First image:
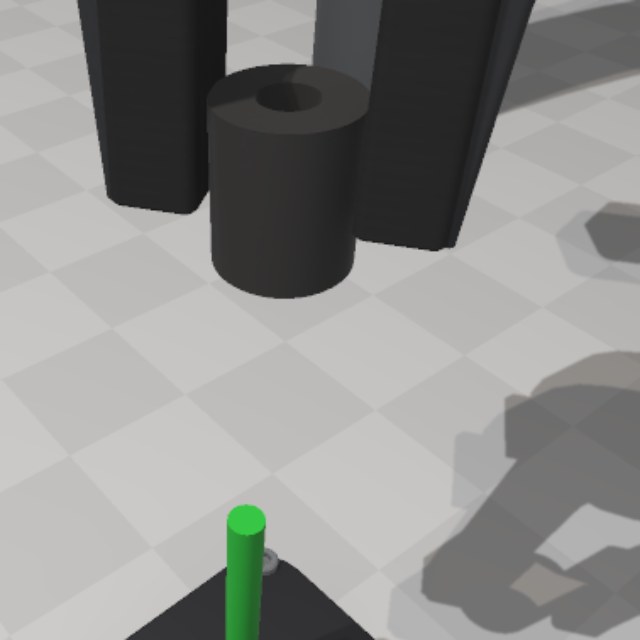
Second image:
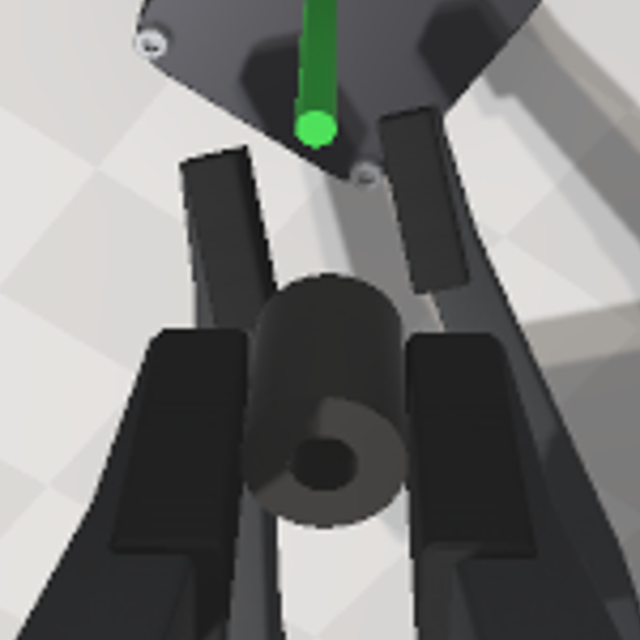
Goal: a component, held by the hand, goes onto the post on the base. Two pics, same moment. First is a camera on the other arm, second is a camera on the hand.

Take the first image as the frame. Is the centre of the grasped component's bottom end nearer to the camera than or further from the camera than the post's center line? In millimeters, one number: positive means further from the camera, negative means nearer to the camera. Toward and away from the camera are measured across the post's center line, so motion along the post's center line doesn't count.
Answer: 1.7

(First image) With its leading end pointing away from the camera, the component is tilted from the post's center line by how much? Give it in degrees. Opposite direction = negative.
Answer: 0

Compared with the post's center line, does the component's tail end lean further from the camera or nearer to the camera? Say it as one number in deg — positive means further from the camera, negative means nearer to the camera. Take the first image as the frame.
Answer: 0

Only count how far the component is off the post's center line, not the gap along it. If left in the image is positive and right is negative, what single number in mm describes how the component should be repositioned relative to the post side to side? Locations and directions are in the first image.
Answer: +3.1 mm

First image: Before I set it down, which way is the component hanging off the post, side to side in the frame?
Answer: Right

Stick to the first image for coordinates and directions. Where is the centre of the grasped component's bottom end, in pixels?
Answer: (282, 257)

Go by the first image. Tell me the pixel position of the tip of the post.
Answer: (246, 519)

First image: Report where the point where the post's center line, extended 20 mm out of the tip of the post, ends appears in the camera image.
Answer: (249, 433)

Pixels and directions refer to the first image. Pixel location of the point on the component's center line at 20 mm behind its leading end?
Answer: (288, 98)

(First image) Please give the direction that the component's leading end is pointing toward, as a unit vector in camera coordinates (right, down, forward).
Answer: [0.02, 0.72, 0.69]

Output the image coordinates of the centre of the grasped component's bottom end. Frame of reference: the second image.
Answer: (330, 333)

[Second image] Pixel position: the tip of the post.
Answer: (315, 128)

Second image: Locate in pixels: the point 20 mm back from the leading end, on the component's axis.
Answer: (323, 463)

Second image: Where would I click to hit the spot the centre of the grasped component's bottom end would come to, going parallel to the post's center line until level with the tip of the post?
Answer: (333, 116)

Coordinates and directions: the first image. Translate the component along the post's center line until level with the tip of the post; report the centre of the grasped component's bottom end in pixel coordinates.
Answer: (266, 512)
